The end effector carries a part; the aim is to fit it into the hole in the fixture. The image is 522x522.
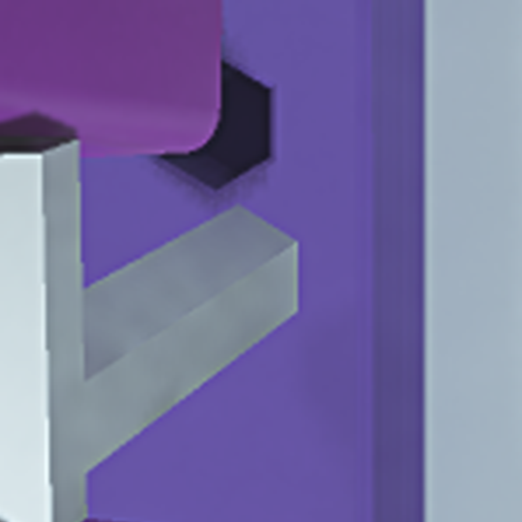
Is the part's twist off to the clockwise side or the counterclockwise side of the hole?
clockwise
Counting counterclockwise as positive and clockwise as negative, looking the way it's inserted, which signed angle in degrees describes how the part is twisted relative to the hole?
-3°
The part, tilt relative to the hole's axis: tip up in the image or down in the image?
up
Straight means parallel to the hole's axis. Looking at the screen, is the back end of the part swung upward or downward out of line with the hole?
downward
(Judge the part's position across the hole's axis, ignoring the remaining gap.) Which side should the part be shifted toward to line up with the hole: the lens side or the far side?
the far side
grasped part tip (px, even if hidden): [241, 271]
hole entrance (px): [213, 123]
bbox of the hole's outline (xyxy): [158, 59, 269, 187]
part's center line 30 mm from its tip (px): [56, 391]
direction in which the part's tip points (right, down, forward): [0.40, -0.22, 0.89]
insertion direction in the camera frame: [0.41, -0.10, 0.91]
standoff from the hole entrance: 9.1 mm
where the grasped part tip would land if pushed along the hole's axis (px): [283, 262]
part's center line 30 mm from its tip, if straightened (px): [50, 314]
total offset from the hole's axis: 10.3 mm
